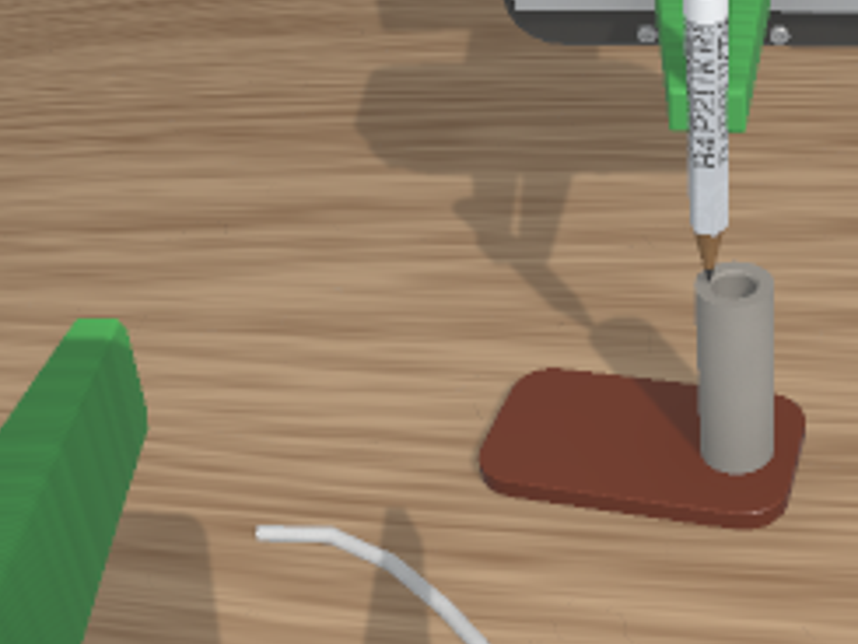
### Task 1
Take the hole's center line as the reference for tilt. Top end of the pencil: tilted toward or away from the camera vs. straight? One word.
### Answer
toward
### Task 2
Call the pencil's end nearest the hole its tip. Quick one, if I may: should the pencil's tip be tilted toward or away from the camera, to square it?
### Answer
Toward
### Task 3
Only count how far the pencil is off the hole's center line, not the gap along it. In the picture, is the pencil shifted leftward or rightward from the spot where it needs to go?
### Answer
It's shifted leftward.
